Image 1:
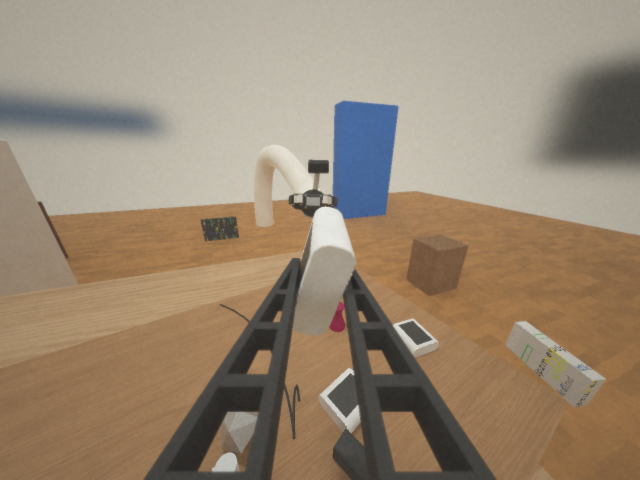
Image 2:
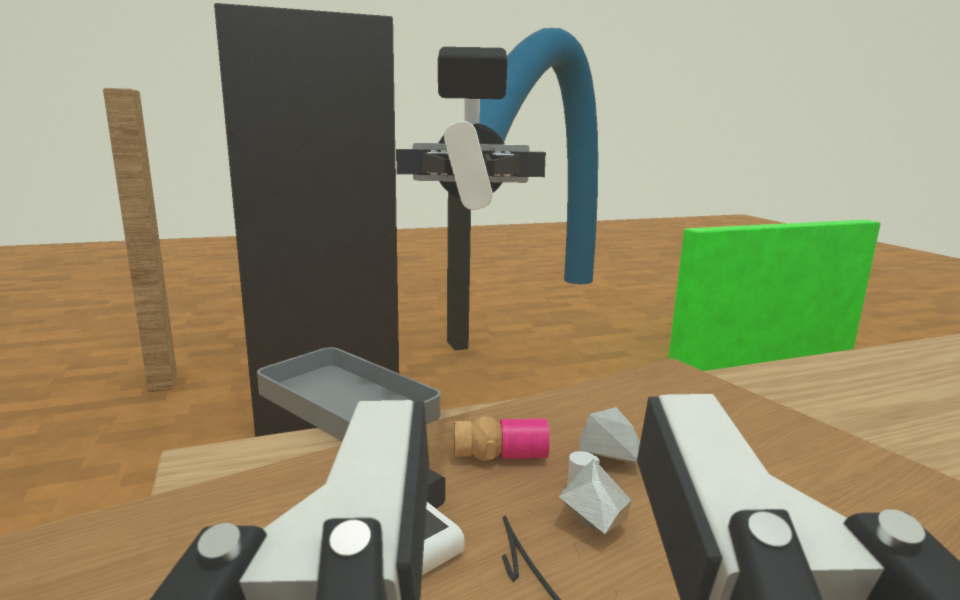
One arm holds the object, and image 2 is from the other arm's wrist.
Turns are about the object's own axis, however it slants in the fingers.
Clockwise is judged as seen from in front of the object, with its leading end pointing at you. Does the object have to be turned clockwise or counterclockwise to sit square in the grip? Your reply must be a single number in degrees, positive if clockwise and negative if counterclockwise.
17
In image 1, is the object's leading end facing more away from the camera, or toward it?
away
